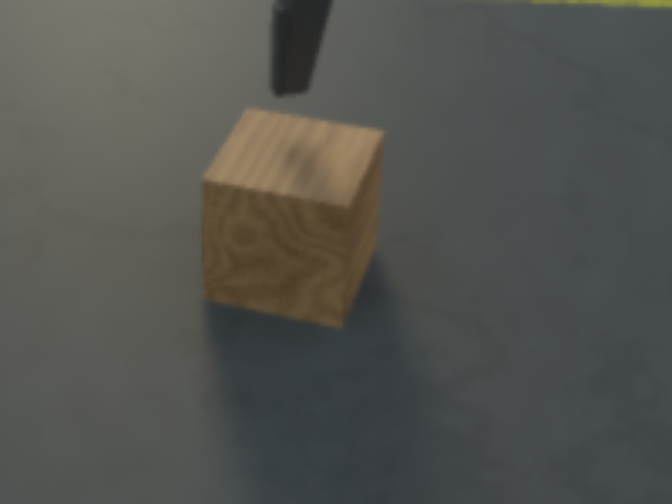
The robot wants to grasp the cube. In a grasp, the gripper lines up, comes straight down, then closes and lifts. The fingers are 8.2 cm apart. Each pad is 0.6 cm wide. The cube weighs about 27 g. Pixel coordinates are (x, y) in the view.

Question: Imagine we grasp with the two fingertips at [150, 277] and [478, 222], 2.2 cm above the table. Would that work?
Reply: No.
